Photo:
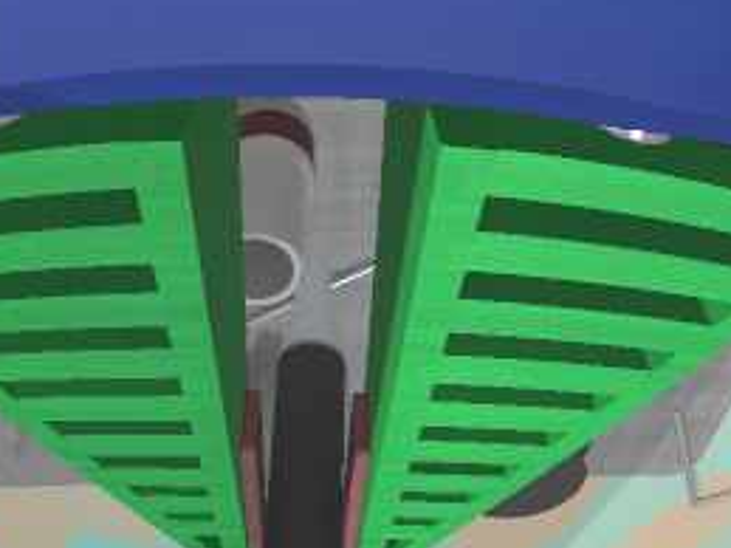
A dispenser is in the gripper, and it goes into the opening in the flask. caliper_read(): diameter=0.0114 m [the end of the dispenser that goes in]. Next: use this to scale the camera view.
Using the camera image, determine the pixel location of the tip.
(316, 238)
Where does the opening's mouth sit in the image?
(254, 270)
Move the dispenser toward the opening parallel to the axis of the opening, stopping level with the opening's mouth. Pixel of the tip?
(316, 230)
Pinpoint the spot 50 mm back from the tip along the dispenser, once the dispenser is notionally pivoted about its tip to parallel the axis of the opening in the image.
(312, 439)
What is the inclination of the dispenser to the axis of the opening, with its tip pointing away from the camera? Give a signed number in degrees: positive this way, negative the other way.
-7.2
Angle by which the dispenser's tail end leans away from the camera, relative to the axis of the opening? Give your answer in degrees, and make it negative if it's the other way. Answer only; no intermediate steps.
+7.2
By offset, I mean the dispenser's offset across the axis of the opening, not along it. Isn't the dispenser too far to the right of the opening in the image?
Yes
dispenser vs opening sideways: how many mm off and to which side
12.0 mm, right
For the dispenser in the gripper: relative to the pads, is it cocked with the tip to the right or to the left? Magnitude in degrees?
right, 1.3°
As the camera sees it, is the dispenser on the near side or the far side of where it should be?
the near side
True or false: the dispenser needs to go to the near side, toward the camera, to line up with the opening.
False
